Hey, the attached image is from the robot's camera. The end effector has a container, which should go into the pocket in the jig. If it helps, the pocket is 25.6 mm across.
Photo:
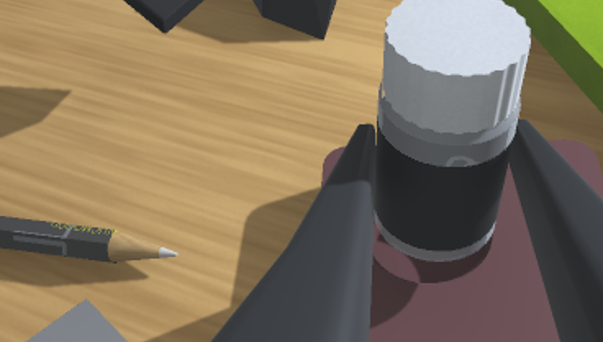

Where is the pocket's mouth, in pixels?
(427, 232)

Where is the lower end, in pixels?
(433, 218)

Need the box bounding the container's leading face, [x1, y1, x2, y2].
[383, 182, 483, 259]

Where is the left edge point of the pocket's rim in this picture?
(368, 231)

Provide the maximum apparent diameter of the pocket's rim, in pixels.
119 px

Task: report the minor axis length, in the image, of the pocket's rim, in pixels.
90 px

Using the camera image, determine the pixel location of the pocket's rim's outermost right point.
(487, 233)

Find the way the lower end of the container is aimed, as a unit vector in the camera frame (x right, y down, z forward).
[-0.01, 0.70, 0.71]

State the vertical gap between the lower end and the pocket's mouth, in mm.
8 mm

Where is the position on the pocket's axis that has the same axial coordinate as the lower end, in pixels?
(427, 205)

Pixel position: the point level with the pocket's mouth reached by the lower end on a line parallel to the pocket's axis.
(433, 245)

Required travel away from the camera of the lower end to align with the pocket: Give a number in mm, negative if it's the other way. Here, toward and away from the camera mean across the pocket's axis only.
+4

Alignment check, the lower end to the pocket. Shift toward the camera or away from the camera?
Away

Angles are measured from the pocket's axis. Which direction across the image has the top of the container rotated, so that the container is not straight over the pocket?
Right

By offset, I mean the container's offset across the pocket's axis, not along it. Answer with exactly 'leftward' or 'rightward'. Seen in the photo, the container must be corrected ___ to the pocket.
leftward
